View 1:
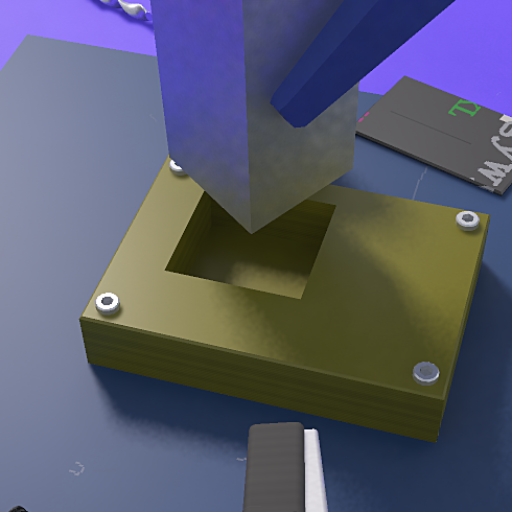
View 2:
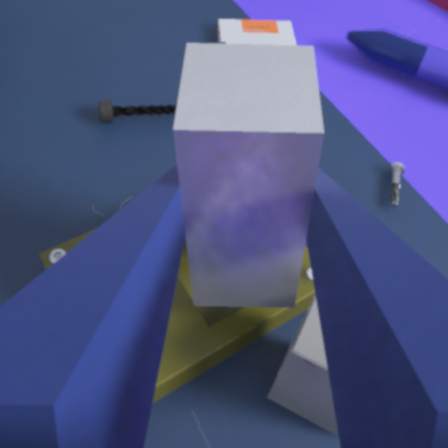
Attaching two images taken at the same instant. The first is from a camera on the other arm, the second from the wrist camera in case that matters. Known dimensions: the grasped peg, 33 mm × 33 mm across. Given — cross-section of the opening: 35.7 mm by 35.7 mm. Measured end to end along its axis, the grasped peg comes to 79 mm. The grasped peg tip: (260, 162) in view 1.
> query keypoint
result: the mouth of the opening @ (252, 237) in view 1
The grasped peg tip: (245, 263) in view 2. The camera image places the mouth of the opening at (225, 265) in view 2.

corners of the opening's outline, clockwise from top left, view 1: (209, 180), (336, 205), (300, 299), (164, 270)
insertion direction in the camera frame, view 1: [0.01, 0.63, 0.77]
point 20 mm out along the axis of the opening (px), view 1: (251, 177)
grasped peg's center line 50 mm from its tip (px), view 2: (247, 165)
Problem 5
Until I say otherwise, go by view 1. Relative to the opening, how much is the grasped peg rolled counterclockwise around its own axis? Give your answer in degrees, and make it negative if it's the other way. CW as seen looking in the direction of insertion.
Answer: -34
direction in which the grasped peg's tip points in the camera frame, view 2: [-0.02, 0.68, 0.73]
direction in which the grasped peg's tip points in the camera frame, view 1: [0.02, 0.53, 0.85]
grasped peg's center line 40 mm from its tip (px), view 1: (257, 38)
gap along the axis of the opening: 16.7 mm
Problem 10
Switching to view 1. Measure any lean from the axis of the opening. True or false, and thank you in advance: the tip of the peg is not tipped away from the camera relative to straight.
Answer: False
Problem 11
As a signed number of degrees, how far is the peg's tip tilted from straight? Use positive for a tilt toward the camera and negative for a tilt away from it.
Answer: -7°
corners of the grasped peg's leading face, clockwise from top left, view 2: (201, 224), (290, 226), (294, 307), (193, 305)
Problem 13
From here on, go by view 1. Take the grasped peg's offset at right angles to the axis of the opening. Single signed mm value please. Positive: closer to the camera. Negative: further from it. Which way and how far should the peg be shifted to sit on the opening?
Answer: 9.3
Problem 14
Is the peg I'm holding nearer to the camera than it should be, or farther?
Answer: It's farther than it should be.
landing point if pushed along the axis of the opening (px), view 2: (240, 284)
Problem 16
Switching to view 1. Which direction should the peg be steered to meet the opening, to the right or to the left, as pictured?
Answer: It should be steered to the left.
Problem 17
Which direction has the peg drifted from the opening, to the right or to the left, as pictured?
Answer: It has drifted to the right.
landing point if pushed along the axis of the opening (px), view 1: (261, 212)
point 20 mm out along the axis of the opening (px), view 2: (230, 238)
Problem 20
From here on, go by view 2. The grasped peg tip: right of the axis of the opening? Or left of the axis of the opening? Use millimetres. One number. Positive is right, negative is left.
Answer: 6.8
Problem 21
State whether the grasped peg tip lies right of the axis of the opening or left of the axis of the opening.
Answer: right
